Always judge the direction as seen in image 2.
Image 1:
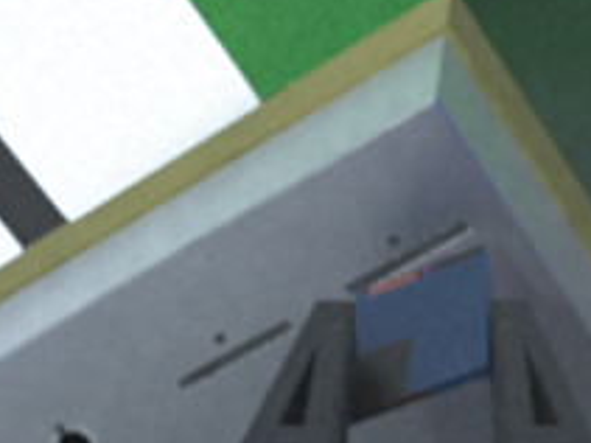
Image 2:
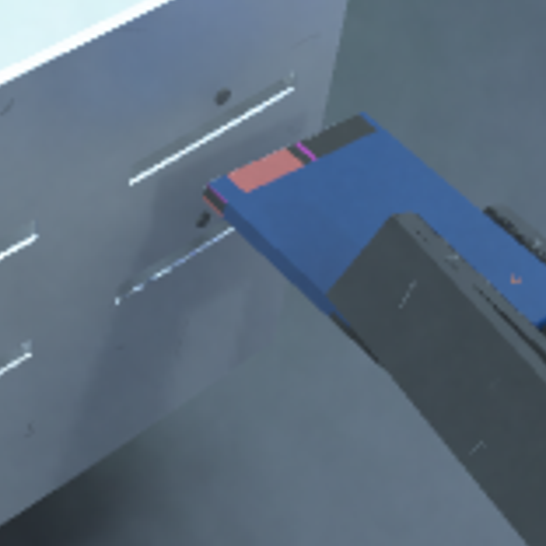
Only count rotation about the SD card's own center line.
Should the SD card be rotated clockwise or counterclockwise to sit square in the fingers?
Clockwise
